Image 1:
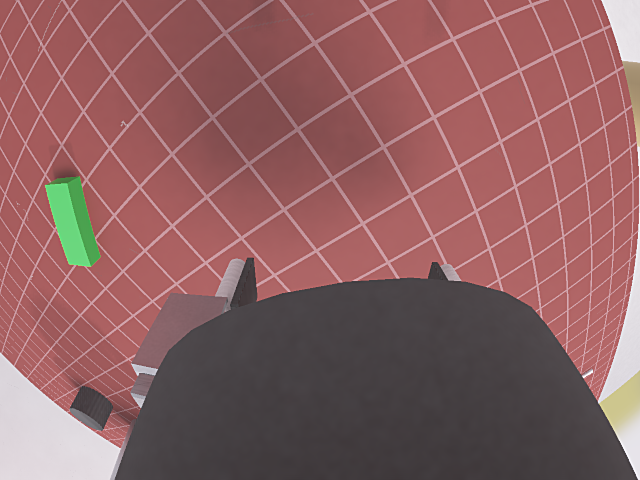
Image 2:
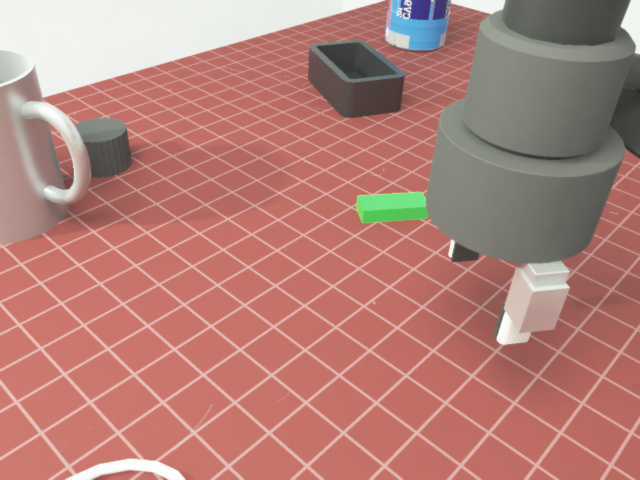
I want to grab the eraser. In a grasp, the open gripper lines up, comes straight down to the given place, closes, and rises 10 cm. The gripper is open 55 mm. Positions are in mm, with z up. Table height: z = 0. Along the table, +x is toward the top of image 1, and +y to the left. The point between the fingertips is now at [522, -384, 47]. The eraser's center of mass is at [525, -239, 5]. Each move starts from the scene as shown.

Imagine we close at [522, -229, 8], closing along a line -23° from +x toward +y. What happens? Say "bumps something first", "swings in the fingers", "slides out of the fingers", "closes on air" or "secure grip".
bumps something first

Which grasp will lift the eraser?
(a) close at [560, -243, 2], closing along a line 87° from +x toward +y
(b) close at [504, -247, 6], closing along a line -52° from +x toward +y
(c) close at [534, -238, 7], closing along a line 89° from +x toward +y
(c)

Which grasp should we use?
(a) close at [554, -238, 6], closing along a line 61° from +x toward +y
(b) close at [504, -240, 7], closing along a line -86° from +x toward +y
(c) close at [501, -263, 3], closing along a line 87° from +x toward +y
(b)

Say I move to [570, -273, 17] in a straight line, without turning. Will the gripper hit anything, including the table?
No.

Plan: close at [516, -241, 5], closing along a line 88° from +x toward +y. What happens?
It's held firmly, and lifts cleanly.

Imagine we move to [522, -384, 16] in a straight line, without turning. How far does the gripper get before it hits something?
All the way

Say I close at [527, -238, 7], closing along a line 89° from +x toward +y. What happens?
It's held firmly, and lifts cleanly.

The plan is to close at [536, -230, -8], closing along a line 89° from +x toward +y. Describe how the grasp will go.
A finger hits the table on the way in.
